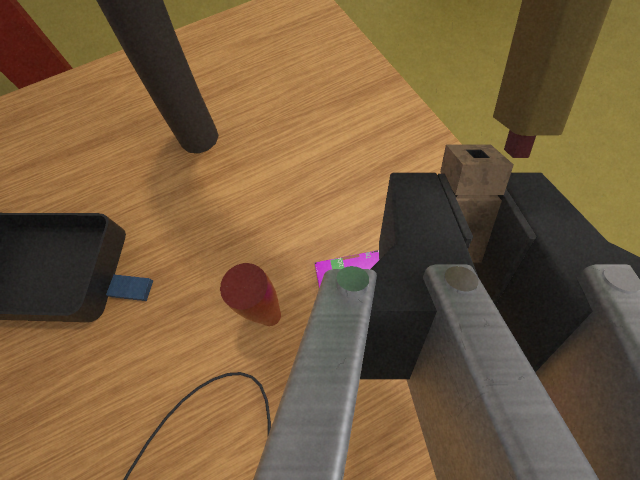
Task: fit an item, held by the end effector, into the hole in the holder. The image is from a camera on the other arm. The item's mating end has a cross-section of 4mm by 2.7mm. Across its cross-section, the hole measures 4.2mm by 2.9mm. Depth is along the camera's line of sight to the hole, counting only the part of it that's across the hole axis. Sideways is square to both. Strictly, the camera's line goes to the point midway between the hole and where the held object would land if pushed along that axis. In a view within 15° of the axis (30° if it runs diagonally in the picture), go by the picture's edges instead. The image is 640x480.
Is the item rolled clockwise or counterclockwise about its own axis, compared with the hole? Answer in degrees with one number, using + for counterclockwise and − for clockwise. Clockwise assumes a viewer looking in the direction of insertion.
-1
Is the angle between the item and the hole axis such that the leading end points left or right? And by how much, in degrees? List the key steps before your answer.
Leading end at [515, 154]
20 mm back along its center line: [557, 19]
If it were straight, that would be at [560, 19]
The difference has a component of 2.9 px left
At about 8.0 px/mm, that's 2.9 / 8.0 = 0.4 mm
Its tail end leans asin(0.4 / 20) = 1° that way, so its leading end points right
=> right, 1 degree
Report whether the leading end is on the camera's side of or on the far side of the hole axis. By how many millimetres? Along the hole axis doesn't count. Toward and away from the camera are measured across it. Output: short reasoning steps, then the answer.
Leading end at [515, 154], hole at [477, 153]
Gap along the axis ≈ 2.5 mm
Pushed straight in, it lands at [511, 167]
Its miss has a component of 7.8 px towards the camera
Scale that way ≈ 1.9 px/mm
Offset = 7.8 / 1.9 = 4.1 mm
=> camera's side, 4.1 mm
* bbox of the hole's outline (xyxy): [466, 149, 489, 157]
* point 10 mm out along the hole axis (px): [492, 99]
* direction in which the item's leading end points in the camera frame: [0.02, 0.82, 0.57]
